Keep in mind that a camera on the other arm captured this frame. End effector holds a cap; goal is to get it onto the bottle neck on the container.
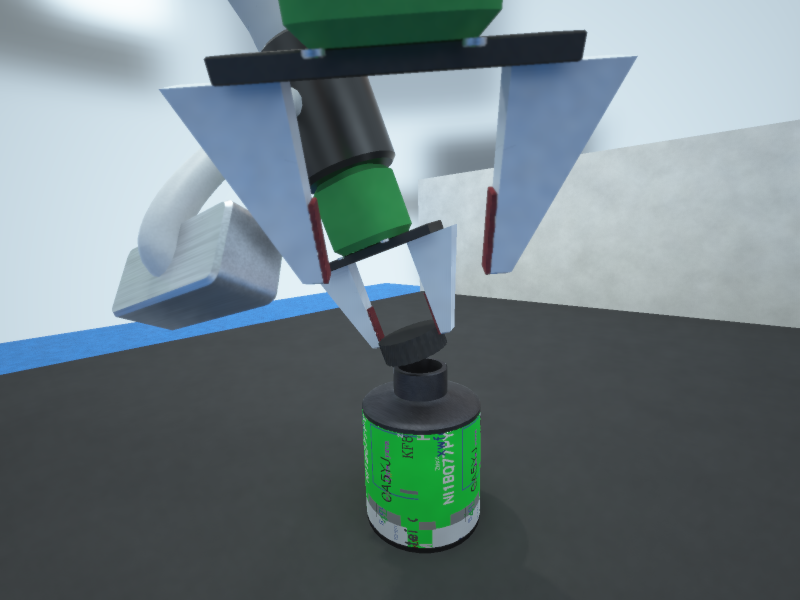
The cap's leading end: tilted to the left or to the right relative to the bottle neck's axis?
Right

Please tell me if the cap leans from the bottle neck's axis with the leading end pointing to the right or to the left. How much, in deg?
Right, 19 degrees

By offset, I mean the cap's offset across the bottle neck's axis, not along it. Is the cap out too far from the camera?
No
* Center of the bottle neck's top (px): (420, 365)
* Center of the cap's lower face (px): (416, 351)
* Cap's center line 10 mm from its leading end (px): (411, 338)
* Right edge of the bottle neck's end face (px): (446, 364)
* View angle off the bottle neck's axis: 70 degrees
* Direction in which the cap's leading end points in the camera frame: [0.35, 0.93, 0.13]
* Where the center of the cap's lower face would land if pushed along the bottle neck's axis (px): (416, 367)
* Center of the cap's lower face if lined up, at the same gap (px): (419, 349)
